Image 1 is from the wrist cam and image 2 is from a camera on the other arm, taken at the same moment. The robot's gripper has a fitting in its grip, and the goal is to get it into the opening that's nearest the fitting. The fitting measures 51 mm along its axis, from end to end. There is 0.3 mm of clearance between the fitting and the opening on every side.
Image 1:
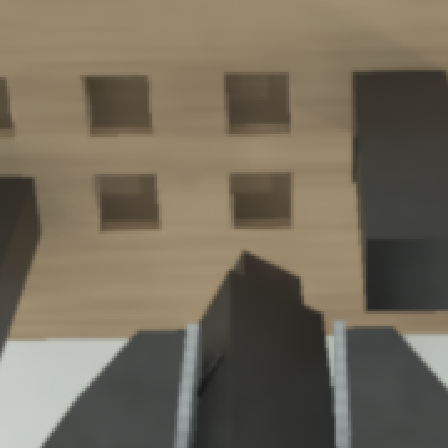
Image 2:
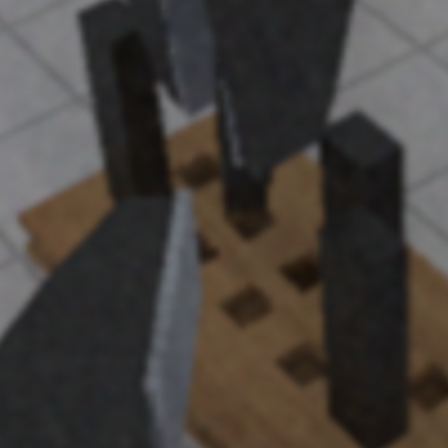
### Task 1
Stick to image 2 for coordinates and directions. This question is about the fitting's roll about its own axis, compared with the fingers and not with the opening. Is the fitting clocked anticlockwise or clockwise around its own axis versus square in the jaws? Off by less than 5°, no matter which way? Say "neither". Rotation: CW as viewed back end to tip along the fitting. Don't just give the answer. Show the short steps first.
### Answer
Across its tip, its midline runs from (222, 199) to (266, 196)
Square in the fingers, that would run from (226, 207) to (262, 189)
So it's rolled about 30° clockwise
So: Clockwise
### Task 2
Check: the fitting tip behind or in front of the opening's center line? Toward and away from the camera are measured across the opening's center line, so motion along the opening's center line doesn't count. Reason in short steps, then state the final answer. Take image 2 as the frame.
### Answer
Image 2: tip at (244, 198), opening at (247, 305)
Image 1: tip at (257, 287), opening at (261, 201)
Let g be the gap along the axis, d the offset away from image 2's camera, and s the offset to the right in image 2
s ≈ 1.4 mm
In image 2 it looks 17.5 mm out along the axis: 0.68 g + 0.73 d = 17.5
In image 1 it looks 0.0 mm across the axis (right is positive): -0.9 d + 0.45 s = 0.0
Solving: g = 25.0 mm, d = 0.7 mm
So: Behind
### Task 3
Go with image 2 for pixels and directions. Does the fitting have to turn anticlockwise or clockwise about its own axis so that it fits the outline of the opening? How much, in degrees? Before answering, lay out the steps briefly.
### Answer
Across its tip, its midline runs from (222, 199) to (266, 196)
Matched to the opening, that would run from (226, 207) to (262, 189)
So it's rolled about 30° clockwise
So: Anticlockwise, 30°
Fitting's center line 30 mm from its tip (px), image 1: (264, 433)
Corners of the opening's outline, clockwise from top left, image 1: (229, 174), (291, 173), (293, 228), (232, 229)
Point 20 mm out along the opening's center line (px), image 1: (257, 279)
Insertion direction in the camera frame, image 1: [0.00, -0.58, 0.82]
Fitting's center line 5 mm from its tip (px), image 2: (244, 175)
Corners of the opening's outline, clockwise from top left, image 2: (216, 303), (252, 282), (278, 308), (241, 329)
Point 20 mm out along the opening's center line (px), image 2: (238, 223)
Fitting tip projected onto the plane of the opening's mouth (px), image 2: (255, 301)
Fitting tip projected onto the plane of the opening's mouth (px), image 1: (261, 190)
